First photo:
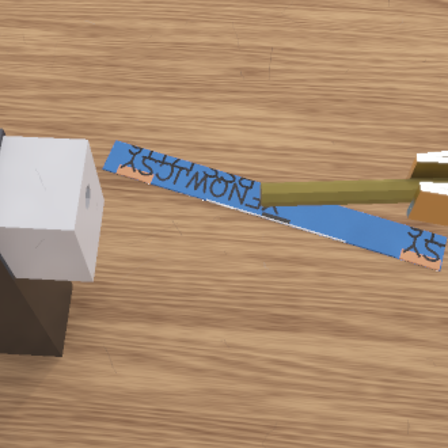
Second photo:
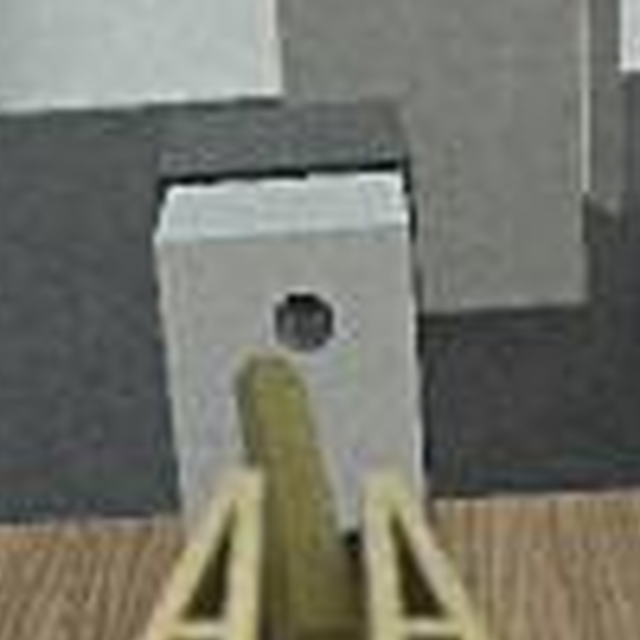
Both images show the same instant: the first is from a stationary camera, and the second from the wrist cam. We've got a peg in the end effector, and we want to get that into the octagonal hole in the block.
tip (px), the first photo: (260, 194)
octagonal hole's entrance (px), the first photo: (87, 197)
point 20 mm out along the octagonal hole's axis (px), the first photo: (149, 200)
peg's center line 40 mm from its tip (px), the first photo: (393, 191)
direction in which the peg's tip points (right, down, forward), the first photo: [-1.00, 0.03, 0.01]
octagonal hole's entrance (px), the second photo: (303, 323)
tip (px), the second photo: (268, 389)
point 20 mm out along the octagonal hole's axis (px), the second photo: (303, 376)
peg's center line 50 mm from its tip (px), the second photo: (311, 613)
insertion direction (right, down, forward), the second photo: [-0.01, -0.38, 0.92]
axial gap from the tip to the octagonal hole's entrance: 54.8 mm
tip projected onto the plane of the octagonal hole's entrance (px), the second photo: (276, 237)
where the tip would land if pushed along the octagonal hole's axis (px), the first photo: (81, 186)
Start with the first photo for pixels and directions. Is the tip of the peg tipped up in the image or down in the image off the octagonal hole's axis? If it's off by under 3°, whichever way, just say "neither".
down
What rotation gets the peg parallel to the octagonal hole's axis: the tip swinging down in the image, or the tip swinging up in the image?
up
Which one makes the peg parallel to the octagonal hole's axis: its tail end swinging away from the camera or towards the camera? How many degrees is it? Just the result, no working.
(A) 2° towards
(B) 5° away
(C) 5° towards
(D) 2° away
A
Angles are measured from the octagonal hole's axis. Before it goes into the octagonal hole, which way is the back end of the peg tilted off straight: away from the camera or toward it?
The back end is tilted 2° away from the camera.
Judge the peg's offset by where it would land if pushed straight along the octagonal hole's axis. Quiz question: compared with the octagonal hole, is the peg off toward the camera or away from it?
Toward it
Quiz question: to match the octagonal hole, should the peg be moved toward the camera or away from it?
Away from it
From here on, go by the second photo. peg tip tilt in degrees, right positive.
-5
